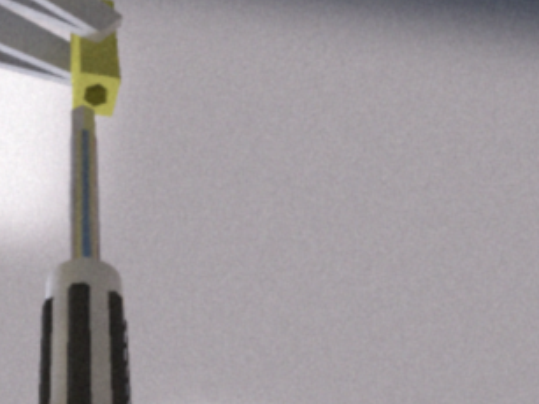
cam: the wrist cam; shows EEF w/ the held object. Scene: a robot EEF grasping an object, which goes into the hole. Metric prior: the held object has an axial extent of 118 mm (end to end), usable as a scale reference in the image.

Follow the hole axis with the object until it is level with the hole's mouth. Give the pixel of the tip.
[82, 96]

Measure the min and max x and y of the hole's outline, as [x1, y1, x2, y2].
[83, 83, 109, 106]

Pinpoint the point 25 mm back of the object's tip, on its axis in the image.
[83, 184]

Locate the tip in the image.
[83, 114]

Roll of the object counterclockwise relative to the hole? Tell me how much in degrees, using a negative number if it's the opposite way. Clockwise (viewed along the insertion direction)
12

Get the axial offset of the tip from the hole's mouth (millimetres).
7

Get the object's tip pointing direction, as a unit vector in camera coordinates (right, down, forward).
[0.02, -0.67, 0.74]

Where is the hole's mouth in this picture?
[96, 95]
